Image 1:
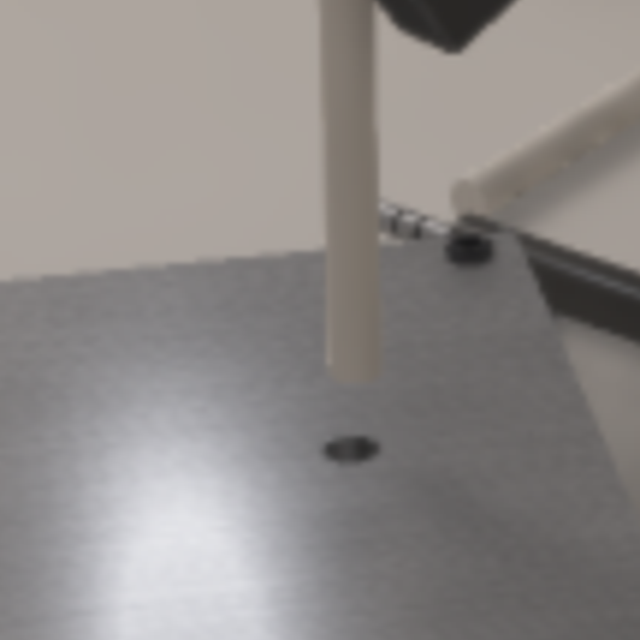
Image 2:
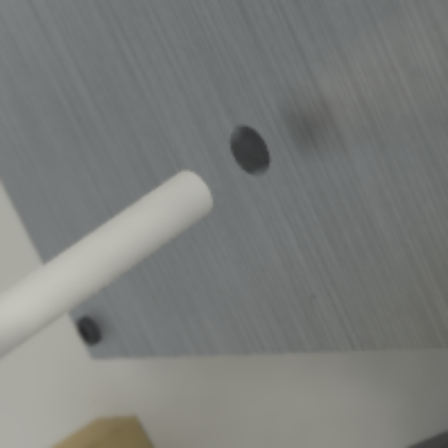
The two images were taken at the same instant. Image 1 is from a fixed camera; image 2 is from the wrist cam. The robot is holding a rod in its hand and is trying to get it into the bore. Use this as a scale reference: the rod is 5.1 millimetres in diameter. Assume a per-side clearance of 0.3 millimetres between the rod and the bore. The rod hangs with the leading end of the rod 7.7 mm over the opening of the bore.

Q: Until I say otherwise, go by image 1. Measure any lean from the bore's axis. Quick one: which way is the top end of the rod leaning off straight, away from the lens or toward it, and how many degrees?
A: Away from the lens, 3°
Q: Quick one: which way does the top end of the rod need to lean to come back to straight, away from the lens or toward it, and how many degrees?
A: Toward the lens, 3°
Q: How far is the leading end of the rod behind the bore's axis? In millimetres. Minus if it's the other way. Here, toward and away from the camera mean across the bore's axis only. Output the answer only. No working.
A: -0.2
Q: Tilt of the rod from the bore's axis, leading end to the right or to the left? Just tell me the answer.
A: Left
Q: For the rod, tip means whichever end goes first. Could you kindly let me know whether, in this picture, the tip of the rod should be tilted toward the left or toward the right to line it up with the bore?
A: The tip should be tilted toward the right.
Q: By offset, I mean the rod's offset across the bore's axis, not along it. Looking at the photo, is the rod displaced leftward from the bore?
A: No
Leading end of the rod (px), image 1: (354, 373)
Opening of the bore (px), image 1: (351, 449)
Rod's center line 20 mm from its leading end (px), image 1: (350, 161)
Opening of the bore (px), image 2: (249, 151)
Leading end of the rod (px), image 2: (193, 193)
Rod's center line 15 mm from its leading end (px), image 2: (82, 270)
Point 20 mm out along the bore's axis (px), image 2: (94, 242)
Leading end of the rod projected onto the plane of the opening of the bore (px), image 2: (251, 158)
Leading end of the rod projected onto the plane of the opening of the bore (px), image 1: (360, 450)
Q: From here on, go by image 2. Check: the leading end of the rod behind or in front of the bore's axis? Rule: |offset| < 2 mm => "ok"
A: ok
